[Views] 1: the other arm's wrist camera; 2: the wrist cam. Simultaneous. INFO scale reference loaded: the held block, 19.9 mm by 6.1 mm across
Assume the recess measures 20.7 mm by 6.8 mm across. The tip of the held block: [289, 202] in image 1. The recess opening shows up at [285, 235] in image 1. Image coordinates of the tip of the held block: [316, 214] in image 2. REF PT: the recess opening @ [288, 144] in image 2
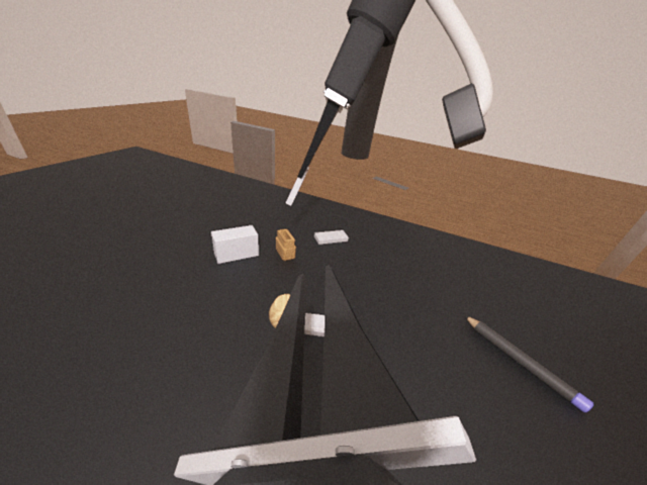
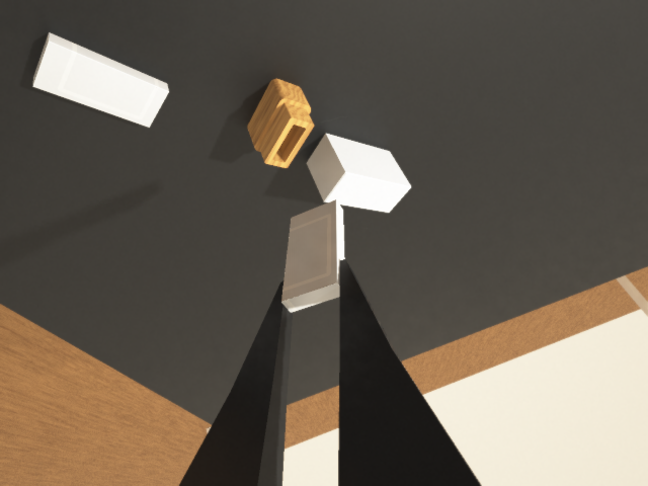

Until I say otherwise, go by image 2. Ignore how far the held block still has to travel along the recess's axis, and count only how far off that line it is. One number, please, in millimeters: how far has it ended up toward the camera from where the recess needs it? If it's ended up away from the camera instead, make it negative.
+3 mm

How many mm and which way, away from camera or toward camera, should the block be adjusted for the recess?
3 mm away from the camera.

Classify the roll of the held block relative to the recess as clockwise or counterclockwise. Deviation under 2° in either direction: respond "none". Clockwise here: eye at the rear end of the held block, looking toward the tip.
clockwise

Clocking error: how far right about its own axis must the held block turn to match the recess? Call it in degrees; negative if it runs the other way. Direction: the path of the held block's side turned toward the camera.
-32

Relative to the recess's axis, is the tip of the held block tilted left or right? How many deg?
right, 15°

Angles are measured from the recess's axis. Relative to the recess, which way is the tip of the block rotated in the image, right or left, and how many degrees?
Right, 15 degrees

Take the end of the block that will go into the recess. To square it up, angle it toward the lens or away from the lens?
Toward the lens

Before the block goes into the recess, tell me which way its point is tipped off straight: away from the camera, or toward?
Away
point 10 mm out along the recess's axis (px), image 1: [286, 228]
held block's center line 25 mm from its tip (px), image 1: [299, 182]
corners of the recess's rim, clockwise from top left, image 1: [280, 231], [285, 230], [291, 239], [286, 239]
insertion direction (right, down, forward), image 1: [-0.10, 0.81, 0.57]
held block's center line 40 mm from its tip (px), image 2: [313, 291]
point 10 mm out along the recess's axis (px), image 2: [295, 159]
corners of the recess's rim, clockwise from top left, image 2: [293, 124], [306, 128], [284, 162], [272, 159]
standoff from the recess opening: 44 mm
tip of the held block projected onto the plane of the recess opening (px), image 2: [285, 140]
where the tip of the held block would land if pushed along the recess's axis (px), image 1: [288, 235]
